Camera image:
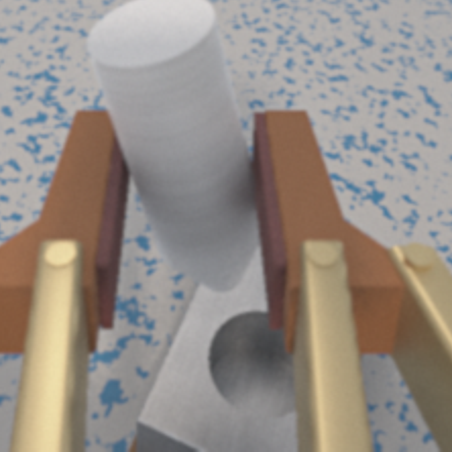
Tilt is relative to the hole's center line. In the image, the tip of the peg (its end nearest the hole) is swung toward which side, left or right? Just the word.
right
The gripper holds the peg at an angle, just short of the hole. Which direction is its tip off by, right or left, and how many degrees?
Right, 15 degrees
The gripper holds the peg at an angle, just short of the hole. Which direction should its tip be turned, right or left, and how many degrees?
Left, 15 degrees
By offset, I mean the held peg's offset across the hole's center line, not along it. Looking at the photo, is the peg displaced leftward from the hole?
Yes
